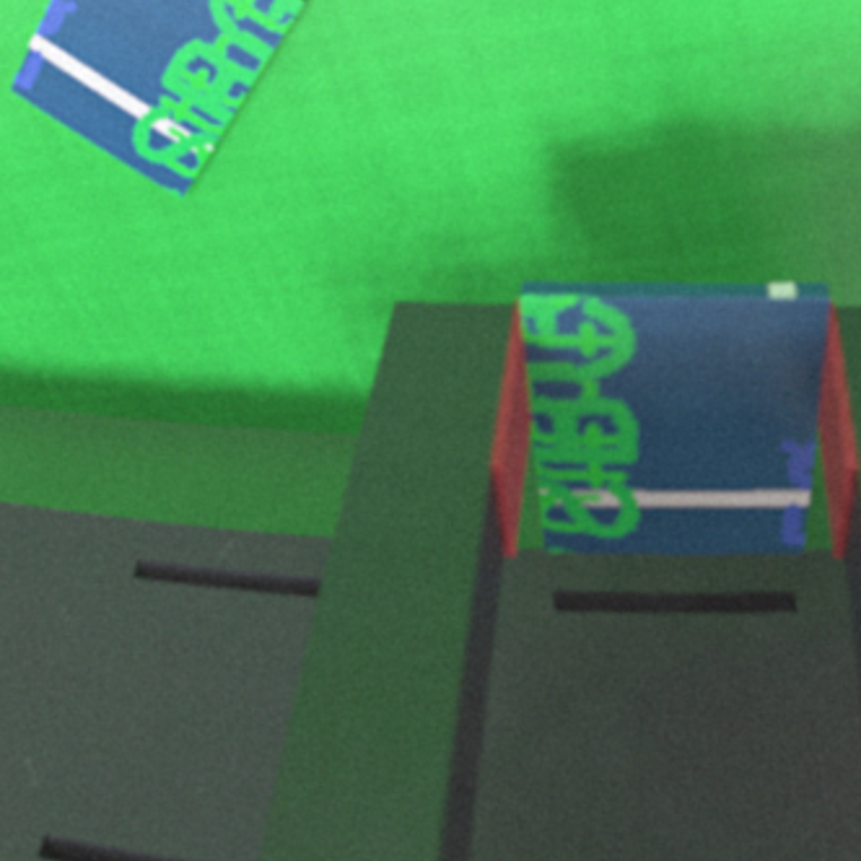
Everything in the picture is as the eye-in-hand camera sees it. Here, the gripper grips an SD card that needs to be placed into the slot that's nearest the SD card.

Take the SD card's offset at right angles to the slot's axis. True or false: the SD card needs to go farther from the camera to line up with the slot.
True
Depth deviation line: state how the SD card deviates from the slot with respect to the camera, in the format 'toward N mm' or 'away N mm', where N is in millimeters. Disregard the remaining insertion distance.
toward 1.5 mm
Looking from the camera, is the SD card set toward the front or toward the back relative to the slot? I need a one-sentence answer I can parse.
It is set toward the front.
